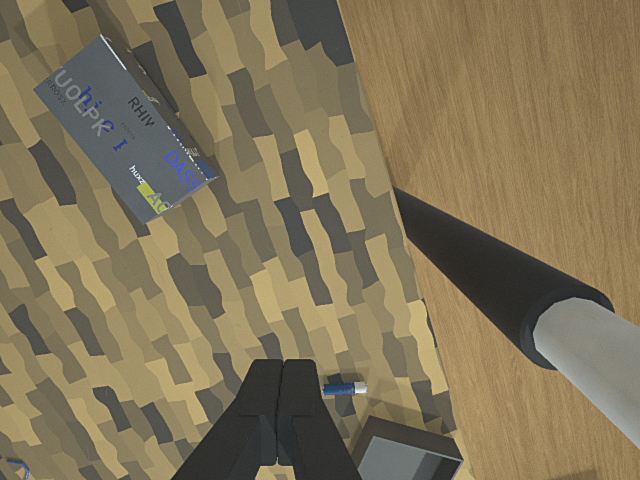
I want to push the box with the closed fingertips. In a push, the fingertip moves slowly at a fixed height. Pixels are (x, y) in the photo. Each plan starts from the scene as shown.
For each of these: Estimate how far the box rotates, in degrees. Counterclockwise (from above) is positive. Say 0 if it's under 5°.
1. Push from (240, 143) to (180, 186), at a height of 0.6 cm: -33
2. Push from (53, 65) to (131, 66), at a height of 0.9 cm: -27
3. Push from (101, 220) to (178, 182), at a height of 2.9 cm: 38
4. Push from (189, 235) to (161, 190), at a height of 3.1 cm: 0
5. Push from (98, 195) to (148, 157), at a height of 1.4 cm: 30
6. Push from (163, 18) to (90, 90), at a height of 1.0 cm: 37
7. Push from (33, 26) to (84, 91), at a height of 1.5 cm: 0
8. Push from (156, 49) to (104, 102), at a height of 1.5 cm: 36
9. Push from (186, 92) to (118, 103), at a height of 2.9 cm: 29
